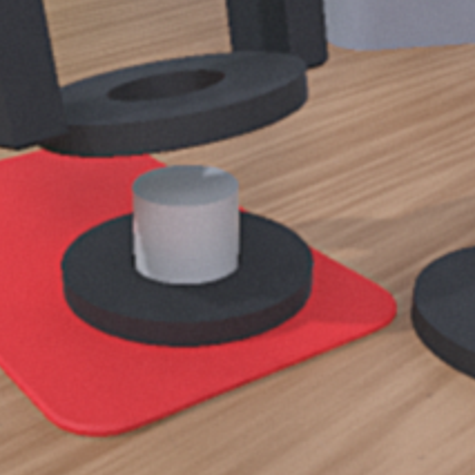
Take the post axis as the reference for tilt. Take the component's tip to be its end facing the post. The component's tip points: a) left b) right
b

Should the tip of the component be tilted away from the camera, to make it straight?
Yes

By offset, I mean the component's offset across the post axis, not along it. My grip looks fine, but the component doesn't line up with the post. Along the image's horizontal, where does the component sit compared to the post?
To the left of it.
